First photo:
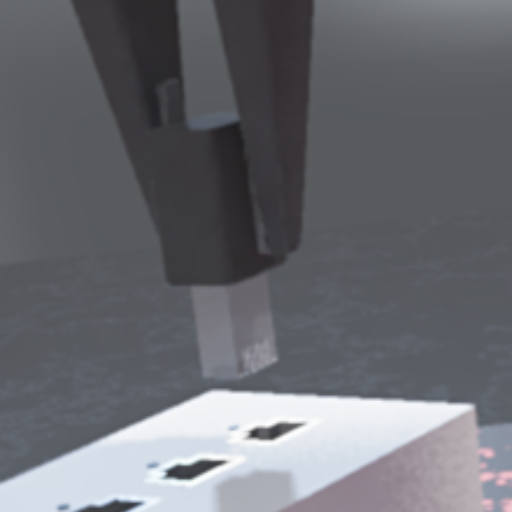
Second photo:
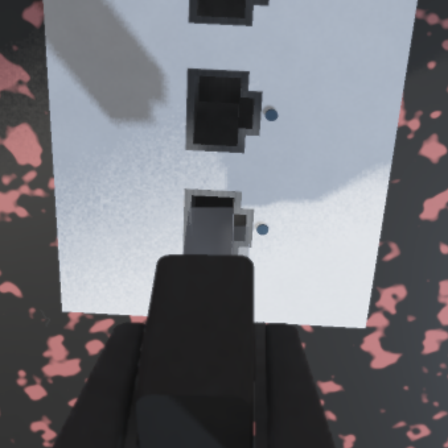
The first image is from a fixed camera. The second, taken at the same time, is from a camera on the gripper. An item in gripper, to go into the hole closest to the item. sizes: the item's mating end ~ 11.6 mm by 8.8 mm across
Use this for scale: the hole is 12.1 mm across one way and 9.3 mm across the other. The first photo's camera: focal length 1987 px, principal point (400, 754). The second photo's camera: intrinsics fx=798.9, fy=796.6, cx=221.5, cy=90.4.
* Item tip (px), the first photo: (240, 368)
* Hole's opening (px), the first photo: (275, 431)
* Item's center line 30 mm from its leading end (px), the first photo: (215, 176)
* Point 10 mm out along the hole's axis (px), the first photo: (267, 371)
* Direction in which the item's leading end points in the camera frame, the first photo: [0.10, 0.91, 0.41]
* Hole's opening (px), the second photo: (211, 226)
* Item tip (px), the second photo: (212, 238)
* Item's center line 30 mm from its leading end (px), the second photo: (199, 394)
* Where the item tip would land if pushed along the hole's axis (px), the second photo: (215, 194)
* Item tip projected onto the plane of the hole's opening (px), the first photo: (250, 442)
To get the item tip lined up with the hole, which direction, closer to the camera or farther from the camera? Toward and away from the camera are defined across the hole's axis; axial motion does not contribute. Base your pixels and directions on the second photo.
Farther
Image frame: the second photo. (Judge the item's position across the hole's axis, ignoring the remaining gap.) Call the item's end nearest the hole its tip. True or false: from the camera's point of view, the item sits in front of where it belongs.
True
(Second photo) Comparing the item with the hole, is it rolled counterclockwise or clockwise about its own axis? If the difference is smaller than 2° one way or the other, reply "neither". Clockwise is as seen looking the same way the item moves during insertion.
Counterclockwise
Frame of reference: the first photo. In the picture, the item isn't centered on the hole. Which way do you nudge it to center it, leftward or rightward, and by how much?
Rightward, 4.3 mm
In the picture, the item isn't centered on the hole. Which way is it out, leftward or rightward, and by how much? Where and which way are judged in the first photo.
Leftward, 4.3 mm
